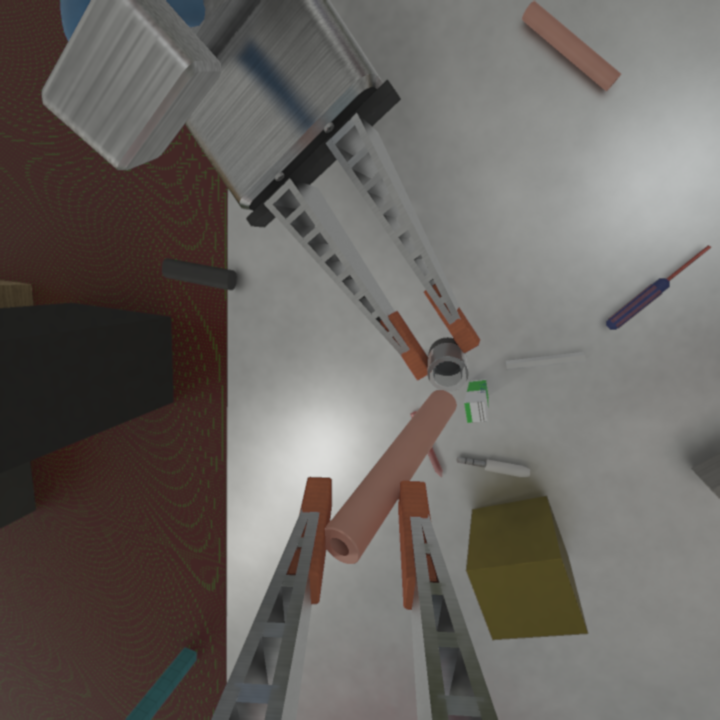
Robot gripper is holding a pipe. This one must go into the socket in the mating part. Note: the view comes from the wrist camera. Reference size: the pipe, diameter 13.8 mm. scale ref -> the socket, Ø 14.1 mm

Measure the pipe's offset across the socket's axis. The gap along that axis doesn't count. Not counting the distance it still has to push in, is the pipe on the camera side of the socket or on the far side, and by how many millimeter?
On the far side, 9 mm.

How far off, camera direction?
9 mm too far from the camera.

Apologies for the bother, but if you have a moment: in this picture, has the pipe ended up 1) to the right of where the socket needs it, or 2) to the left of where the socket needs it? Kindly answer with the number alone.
2

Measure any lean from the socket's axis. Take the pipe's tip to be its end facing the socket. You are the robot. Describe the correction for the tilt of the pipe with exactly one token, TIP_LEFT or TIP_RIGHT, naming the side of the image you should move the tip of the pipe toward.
TIP_LEFT

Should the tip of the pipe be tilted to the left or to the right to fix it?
The tip should be tilted to the left.
